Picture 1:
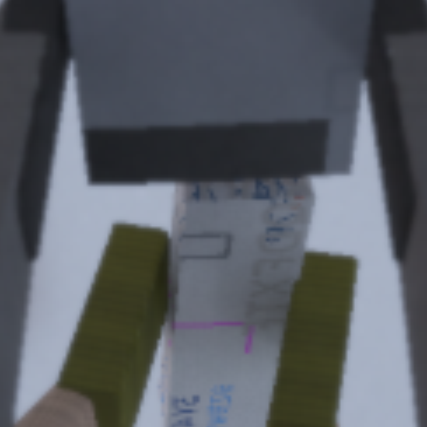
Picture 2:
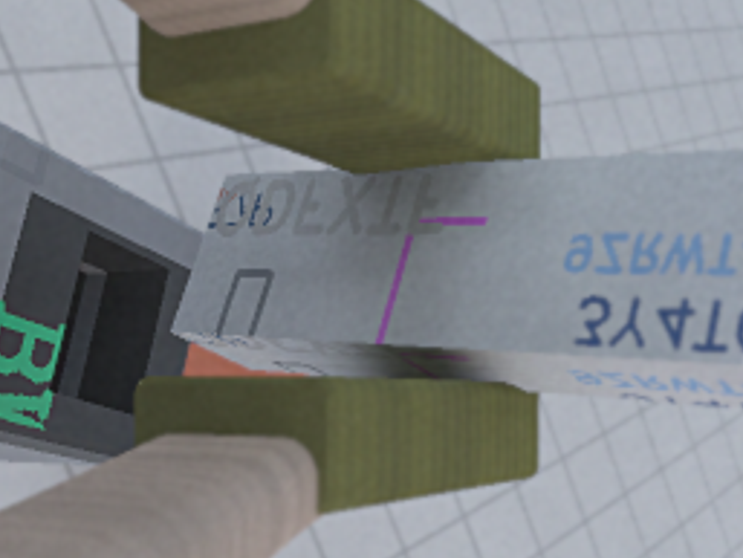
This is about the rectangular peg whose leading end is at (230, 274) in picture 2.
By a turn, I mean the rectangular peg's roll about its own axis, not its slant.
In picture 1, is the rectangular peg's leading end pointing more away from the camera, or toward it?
toward
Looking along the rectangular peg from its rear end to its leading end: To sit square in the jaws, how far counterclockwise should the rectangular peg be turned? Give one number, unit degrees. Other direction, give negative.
+19
